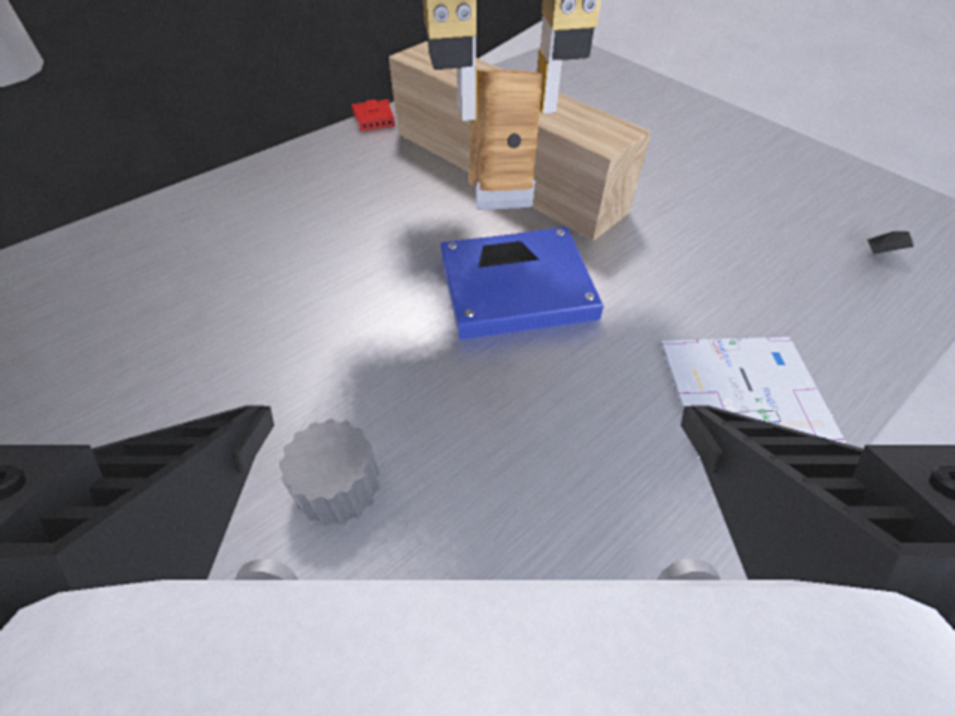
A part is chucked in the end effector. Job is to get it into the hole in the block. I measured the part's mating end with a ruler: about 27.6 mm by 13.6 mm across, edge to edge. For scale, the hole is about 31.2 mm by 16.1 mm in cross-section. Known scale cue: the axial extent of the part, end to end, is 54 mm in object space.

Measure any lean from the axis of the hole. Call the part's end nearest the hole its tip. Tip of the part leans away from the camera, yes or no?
No

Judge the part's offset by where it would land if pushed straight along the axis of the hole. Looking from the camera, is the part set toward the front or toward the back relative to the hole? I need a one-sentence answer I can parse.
It is set toward the back.

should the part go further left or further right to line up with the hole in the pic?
further right

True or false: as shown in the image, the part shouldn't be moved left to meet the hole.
True

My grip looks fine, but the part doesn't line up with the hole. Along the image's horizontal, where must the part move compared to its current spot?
To the right of it.
